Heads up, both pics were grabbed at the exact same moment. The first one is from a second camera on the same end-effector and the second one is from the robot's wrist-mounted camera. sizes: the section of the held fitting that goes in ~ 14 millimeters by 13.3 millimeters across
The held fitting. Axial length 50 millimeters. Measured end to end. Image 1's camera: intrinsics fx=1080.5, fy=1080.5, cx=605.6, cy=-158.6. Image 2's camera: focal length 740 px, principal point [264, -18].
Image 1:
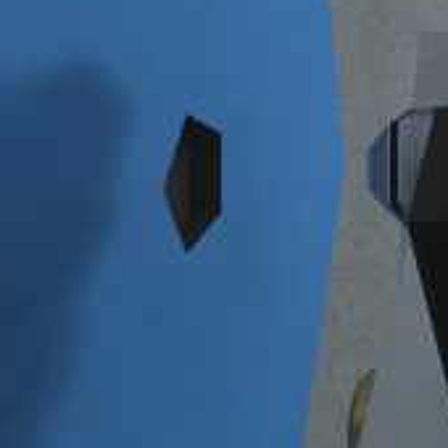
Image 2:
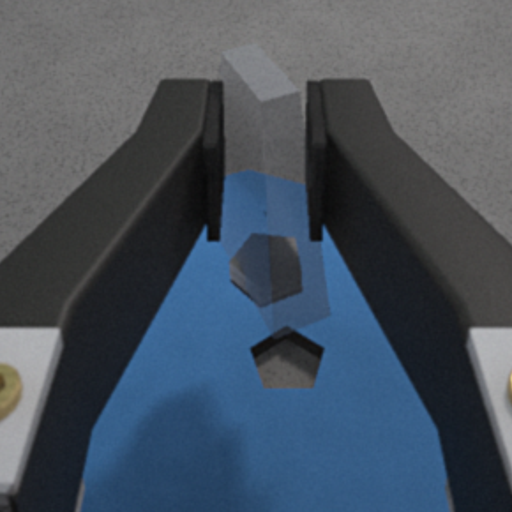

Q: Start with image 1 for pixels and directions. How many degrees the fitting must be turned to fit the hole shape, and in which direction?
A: 24° clockwise
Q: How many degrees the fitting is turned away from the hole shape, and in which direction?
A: 24° counterclockwise
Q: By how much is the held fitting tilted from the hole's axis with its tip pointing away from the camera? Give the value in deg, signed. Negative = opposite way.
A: 2
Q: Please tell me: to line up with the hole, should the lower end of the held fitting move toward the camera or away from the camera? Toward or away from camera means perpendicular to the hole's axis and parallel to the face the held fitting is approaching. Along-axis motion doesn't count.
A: away
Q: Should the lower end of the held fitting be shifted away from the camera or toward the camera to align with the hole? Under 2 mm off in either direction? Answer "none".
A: away
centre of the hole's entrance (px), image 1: [196, 180]
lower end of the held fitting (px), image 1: [375, 170]
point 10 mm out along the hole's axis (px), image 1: [275, 175]
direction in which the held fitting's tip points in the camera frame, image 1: [-0.99, 0.11, 0.09]
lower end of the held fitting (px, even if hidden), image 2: [269, 291]
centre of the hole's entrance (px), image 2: [287, 358]
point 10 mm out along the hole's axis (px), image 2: [288, 324]
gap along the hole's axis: 24 mm
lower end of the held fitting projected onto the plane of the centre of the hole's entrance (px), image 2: [268, 378]
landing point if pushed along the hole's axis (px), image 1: [173, 182]
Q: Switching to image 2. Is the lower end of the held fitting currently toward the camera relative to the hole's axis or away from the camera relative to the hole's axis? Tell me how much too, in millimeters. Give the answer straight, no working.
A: toward, 5 mm
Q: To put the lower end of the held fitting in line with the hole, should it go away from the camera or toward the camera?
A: away
